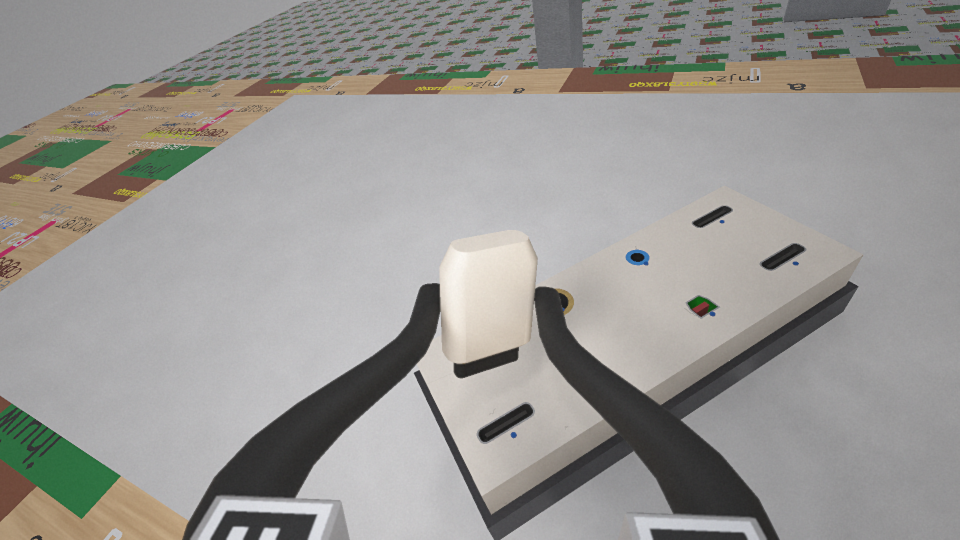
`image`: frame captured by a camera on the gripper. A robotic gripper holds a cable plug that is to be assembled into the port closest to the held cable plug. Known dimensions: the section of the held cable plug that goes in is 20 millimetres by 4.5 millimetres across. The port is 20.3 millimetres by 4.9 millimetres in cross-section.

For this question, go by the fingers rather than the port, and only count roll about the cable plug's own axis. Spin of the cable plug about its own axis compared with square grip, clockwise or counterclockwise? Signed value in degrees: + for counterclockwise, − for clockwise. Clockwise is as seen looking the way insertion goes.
+28
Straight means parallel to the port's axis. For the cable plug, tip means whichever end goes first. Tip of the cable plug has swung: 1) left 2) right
1
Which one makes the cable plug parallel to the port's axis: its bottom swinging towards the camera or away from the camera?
Away
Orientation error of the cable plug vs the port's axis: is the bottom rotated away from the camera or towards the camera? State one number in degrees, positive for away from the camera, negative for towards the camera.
-13
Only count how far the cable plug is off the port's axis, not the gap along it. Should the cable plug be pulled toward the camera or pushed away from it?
pulled
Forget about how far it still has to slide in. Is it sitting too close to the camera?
No
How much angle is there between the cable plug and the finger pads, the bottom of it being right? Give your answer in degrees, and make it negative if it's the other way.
0
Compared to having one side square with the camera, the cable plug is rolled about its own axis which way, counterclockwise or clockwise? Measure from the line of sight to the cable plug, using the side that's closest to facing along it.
Counterclockwise
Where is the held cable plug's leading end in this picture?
[486, 365]
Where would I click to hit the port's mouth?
[505, 422]
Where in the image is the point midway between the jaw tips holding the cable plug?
[488, 291]
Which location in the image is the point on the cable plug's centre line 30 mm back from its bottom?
[489, 274]
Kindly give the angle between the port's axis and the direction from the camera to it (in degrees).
27 degrees
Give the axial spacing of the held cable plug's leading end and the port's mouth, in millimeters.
32.6 mm
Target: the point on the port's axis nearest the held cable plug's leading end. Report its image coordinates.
[489, 370]
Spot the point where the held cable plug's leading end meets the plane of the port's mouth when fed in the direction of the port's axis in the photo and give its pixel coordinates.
[503, 418]
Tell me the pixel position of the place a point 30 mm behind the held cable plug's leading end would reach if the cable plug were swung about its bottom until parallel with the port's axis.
[464, 296]
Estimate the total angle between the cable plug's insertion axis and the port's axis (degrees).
20 degrees
